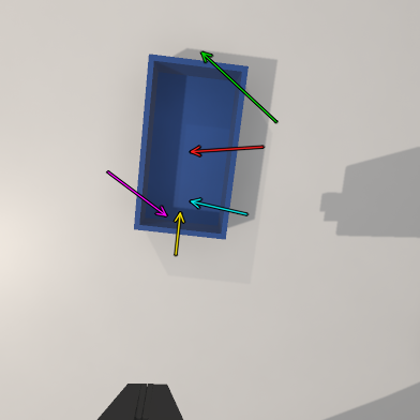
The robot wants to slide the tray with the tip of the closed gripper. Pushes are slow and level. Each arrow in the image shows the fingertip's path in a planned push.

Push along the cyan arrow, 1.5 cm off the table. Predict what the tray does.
It slides, and turns clockwise by about 30° (seen from above).

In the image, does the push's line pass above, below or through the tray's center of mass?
Below it

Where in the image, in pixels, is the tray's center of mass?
(189, 151)

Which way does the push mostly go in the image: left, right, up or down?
left

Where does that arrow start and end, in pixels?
From (246, 214) to (191, 201)
